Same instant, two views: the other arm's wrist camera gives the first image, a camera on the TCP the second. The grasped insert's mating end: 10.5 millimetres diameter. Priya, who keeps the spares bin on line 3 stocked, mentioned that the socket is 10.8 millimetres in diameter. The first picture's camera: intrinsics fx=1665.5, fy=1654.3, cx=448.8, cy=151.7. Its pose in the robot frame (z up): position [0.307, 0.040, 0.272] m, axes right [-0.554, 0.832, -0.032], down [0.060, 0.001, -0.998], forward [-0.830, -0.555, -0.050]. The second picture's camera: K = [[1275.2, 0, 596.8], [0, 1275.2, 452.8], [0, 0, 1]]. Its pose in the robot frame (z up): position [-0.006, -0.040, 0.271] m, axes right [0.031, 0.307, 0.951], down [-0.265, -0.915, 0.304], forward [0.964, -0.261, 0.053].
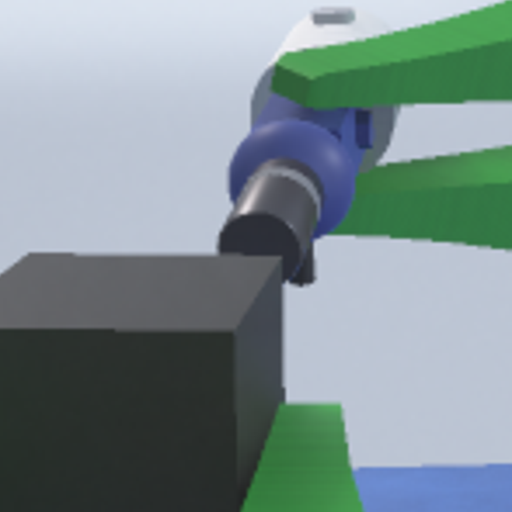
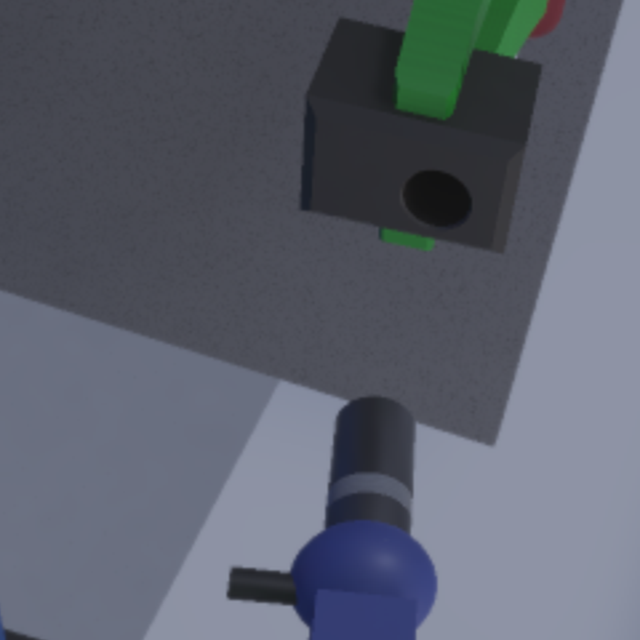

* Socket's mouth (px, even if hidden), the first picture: (147, 382)
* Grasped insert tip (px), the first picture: (259, 251)
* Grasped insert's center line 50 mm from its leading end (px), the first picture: (315, 132)
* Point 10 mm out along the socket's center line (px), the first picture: (171, 351)
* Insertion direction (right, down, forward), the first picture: [-0.05, 0.17, -0.99]
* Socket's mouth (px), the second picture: (436, 200)
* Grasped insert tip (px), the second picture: (375, 422)
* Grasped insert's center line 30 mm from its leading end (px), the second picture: (361, 610)
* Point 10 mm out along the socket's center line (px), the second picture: (425, 238)
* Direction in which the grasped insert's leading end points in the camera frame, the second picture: [-0.06, -0.74, 0.67]
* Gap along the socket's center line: 52 mm
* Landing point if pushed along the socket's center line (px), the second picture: (438, 192)
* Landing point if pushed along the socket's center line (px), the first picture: (167, 380)
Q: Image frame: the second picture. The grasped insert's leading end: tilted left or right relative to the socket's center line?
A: Left
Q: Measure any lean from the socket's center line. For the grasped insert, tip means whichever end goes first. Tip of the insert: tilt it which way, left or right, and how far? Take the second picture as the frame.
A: 8° to the right
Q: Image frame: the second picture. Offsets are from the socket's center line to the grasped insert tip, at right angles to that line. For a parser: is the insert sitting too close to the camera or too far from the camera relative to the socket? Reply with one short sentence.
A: It is too close to the camera.
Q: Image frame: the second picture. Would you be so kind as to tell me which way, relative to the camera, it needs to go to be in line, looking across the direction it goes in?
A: Away from the camera
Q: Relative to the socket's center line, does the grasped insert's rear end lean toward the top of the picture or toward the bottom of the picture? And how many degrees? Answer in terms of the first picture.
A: Up, 8°
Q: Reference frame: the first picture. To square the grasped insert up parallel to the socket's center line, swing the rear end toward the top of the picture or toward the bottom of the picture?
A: Down
